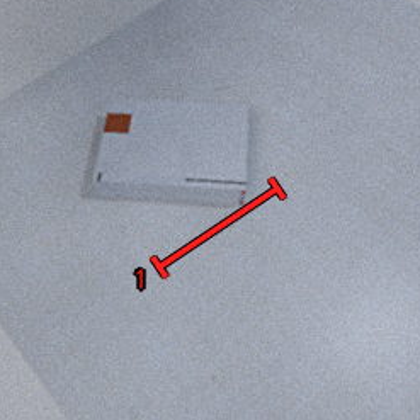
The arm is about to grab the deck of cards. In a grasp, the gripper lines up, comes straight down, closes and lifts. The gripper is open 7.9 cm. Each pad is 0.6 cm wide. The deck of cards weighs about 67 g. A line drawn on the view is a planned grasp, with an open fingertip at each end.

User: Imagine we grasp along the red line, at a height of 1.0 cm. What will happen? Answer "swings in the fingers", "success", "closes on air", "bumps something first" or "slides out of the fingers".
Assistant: closes on air
